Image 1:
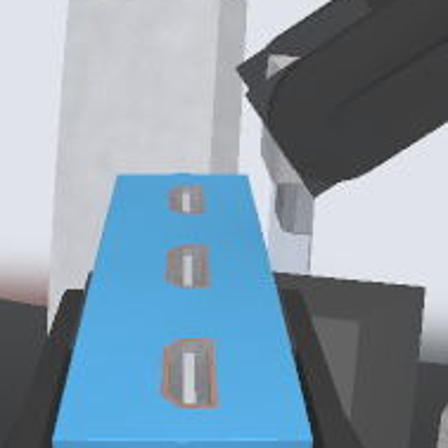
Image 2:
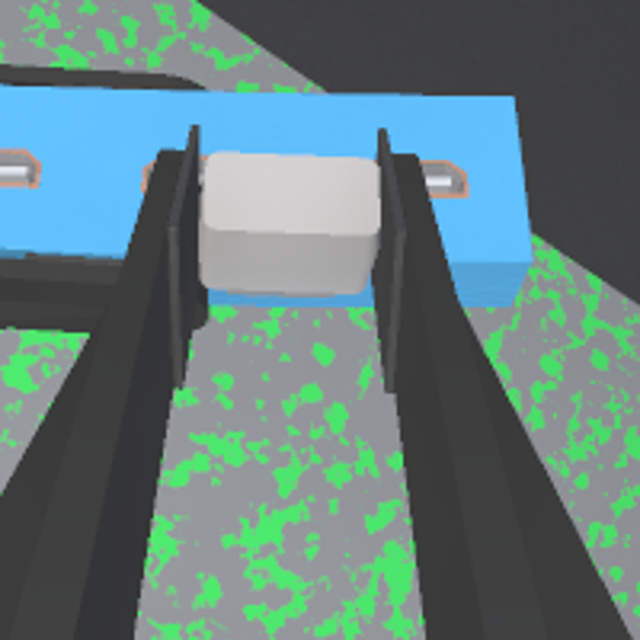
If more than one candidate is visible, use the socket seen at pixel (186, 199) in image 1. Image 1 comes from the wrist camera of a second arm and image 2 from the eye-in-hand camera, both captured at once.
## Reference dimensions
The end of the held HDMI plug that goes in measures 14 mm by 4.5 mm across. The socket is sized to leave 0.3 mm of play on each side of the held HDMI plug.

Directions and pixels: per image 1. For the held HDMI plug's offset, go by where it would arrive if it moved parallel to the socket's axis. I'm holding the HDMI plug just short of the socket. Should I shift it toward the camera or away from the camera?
I should shift it away from the camera.

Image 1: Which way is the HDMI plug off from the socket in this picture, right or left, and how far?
Right, 19.0 mm

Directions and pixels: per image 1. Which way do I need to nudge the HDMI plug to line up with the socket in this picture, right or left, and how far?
Left, 19.0 mm
